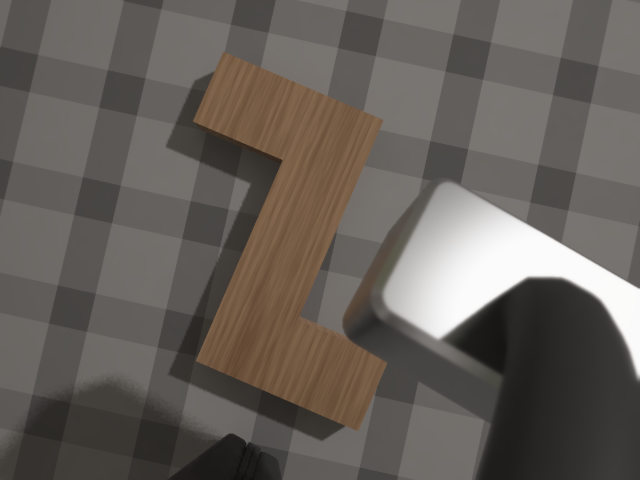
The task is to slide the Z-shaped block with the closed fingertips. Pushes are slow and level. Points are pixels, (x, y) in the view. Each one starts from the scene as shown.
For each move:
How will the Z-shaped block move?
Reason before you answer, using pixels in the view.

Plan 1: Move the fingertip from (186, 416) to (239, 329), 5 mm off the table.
Center of mass: (291, 240)
Looking along the push, its line passes 1 mm right of the center of mass.
That leaves almost no lever to turn it.
Answer: It slides along with almost no turn.

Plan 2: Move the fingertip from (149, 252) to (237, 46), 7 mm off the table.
Center of mass: (291, 240)
Looking along the push, its line passes 44 mm left of the center of mass.
Pushing on the left turns it clockwise.
Answer: It slides, and turns clockwise by about 20° (seen from above).

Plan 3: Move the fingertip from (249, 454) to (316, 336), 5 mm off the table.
Center of mass: (291, 240)
Looking along the push, its line passes 24 mm right of the center of mass.
Pushing on the right turns it counterclockwise.
Answer: It slides, and turns counterclockwise by about 10° (seen from above).
